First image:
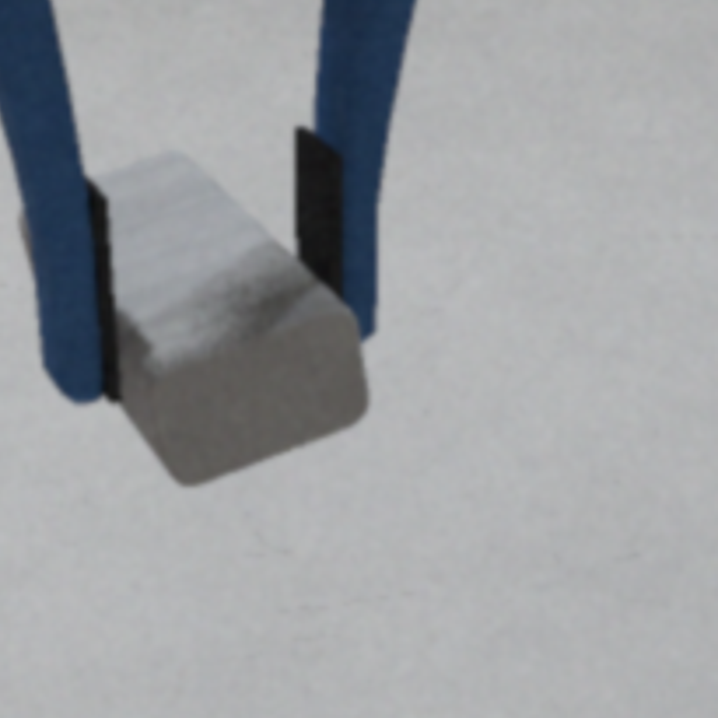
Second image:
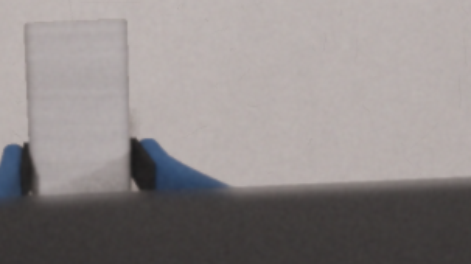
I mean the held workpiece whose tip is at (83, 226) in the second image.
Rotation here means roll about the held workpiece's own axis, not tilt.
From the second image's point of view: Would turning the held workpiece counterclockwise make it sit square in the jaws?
Yes
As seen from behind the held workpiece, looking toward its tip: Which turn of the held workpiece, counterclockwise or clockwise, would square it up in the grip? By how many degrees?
10° counterclockwise
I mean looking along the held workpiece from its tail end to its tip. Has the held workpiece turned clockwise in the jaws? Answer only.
Yes
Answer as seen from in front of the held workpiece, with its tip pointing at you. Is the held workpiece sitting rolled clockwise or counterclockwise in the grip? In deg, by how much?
10° counterclockwise
